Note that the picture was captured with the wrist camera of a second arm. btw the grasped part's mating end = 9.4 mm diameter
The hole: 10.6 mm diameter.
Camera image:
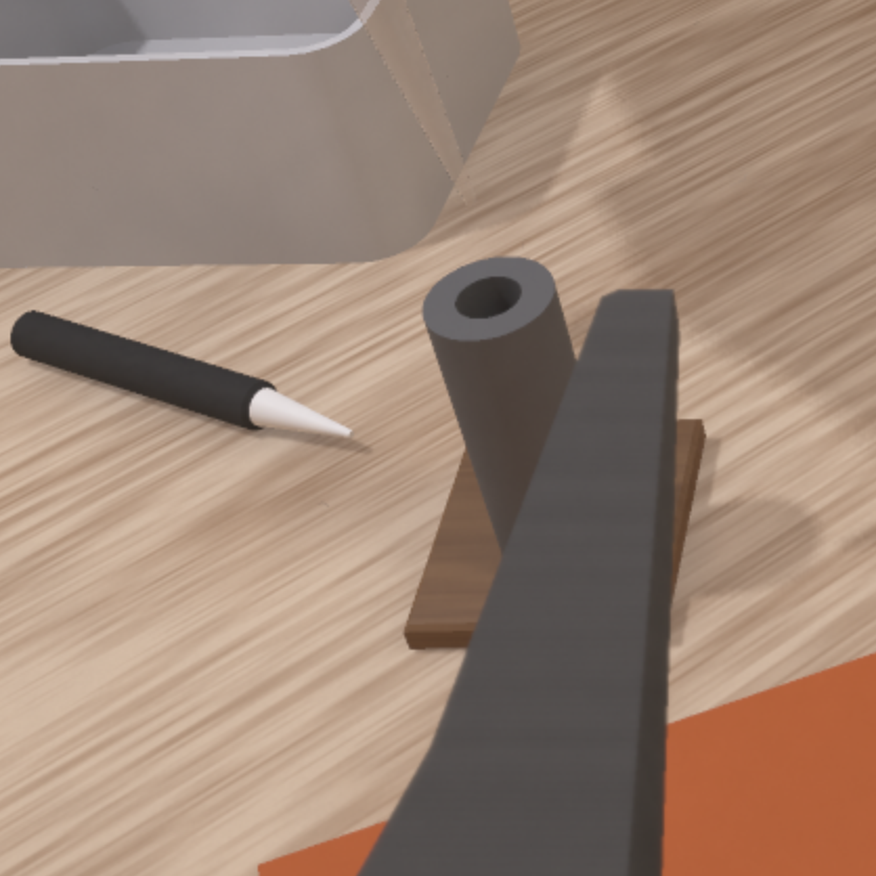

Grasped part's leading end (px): (471, 202)
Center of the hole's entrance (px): (488, 297)
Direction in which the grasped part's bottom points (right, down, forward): [0.29, 0.81, 0.52]
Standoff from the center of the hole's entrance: 0.020 m
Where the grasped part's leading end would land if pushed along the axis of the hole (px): (502, 306)
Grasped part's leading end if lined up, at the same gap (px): (456, 193)
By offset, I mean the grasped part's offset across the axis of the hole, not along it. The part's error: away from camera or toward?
Toward the camera.
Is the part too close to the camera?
Yes.
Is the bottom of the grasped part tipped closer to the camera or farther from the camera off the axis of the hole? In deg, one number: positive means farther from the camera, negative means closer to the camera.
-8
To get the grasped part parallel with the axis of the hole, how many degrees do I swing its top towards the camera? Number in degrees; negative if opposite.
8
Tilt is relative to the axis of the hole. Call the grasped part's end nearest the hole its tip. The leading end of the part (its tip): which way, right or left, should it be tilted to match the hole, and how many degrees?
Left, 7°
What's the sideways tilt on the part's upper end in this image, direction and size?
Left, 7°
